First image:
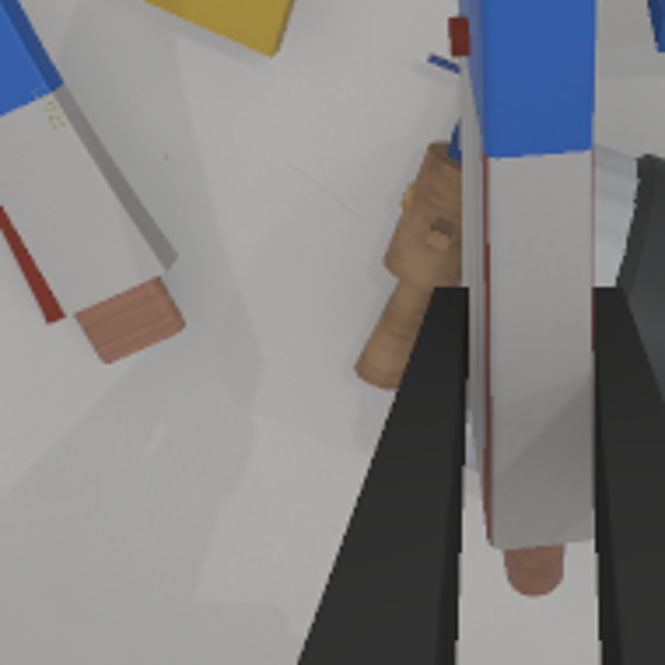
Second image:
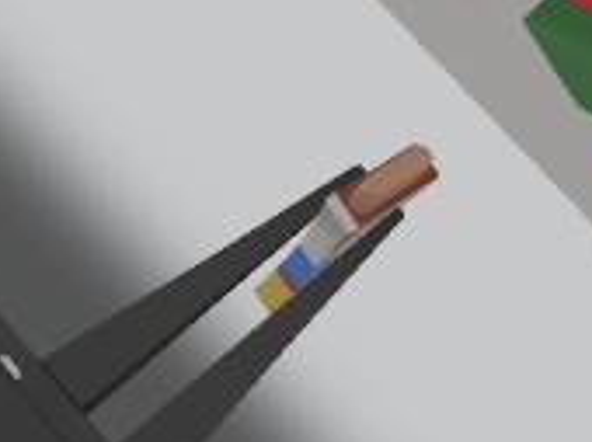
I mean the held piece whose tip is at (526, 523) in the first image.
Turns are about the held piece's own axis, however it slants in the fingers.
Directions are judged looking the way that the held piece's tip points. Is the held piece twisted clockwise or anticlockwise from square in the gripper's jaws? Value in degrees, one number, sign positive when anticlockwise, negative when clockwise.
8
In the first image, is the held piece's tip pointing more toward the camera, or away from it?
Away
